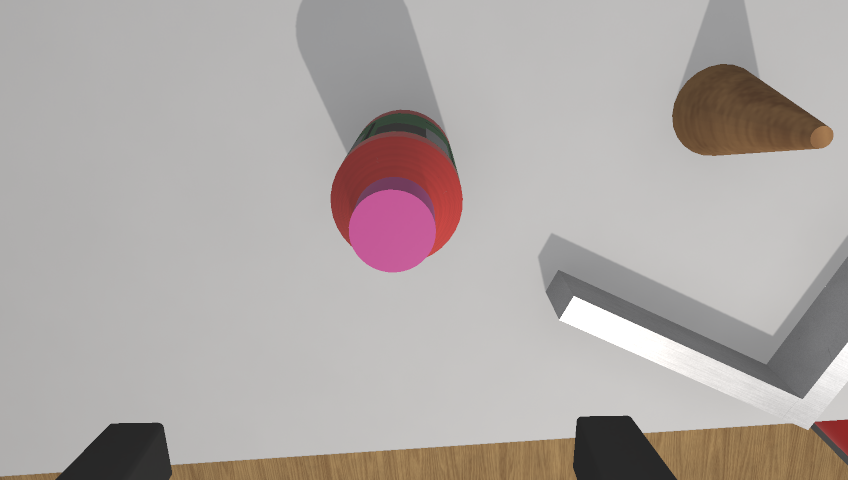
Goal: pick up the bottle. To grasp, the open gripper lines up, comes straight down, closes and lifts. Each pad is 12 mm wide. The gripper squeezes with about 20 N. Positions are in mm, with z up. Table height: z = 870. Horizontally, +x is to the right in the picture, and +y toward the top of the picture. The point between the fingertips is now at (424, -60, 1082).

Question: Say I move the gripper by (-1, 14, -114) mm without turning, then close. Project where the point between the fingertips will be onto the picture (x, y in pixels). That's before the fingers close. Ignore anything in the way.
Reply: (393, 200)

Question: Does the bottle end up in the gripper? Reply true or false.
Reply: true
